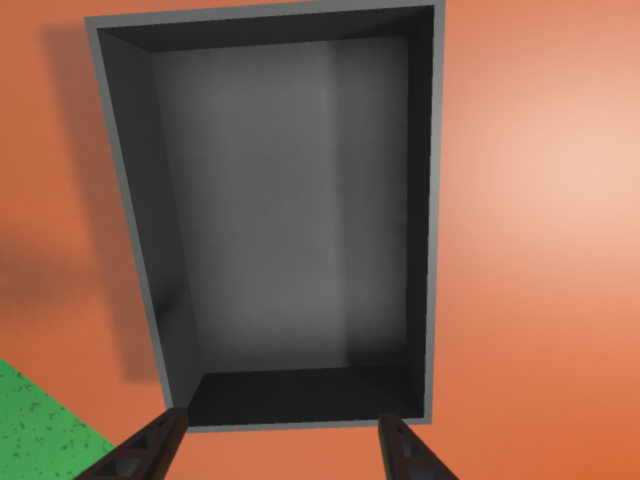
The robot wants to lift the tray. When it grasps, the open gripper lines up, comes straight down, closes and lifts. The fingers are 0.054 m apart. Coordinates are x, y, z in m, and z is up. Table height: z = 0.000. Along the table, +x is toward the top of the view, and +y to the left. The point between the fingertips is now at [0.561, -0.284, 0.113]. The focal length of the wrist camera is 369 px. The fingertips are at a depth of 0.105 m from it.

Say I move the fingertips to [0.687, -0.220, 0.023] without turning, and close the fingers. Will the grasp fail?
Yes

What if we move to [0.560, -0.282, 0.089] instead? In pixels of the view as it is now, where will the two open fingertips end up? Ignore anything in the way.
[207, 366] and [362, 370]
